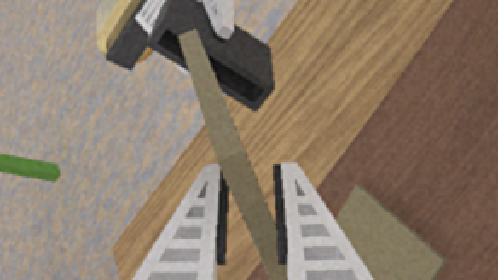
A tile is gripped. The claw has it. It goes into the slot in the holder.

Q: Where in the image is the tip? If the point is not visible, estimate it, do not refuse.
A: x=208, y=84
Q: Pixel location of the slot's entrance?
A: x=211, y=66
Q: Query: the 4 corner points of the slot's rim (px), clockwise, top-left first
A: x=166, y=28, x=265, y=90, x=254, y=103, x=156, y=43
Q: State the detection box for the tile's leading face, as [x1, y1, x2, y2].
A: [178, 28, 237, 135]
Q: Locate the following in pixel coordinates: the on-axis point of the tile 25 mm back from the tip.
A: x=220, y=114
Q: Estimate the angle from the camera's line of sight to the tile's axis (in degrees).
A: 24°
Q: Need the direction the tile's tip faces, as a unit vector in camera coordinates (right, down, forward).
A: [-0.18, -0.46, 0.87]
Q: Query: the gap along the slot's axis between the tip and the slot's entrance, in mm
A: 8.2 mm
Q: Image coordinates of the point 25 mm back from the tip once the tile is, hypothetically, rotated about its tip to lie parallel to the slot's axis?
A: x=204, y=120
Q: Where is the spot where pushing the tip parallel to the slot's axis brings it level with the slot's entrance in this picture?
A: x=210, y=74
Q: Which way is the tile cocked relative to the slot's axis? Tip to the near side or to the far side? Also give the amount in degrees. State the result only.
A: far side, 6°
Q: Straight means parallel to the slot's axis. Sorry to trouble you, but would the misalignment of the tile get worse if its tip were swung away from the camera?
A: Yes
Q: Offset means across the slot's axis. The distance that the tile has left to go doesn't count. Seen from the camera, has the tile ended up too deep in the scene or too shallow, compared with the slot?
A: Too deep
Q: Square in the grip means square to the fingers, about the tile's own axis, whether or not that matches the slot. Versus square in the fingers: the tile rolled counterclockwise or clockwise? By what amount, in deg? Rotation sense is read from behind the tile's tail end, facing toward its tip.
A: counterclockwise, 18°
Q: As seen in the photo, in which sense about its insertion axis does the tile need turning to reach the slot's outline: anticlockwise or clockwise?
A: anticlockwise
